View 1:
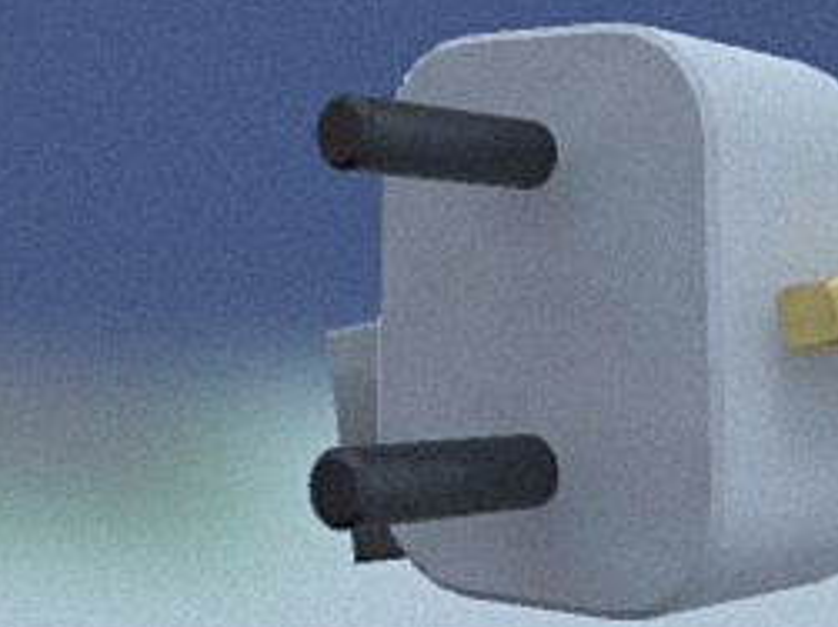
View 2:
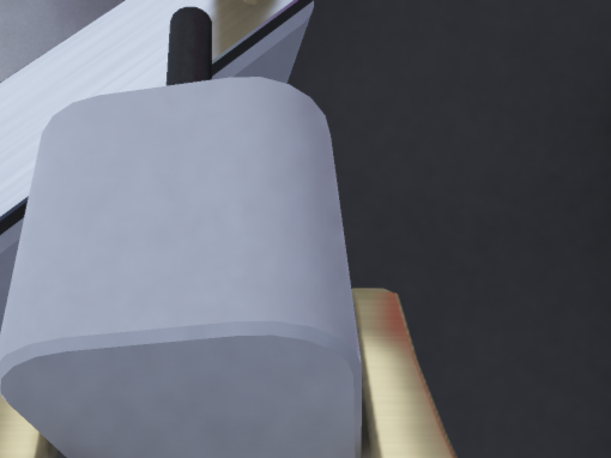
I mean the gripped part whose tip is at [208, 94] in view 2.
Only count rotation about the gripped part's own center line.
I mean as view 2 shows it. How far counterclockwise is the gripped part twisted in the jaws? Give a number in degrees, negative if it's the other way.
11

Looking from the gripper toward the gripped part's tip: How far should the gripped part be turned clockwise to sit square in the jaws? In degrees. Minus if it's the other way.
11

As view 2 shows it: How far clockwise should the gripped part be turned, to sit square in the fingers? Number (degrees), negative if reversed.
11

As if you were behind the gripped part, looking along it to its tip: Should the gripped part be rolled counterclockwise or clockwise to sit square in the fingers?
clockwise
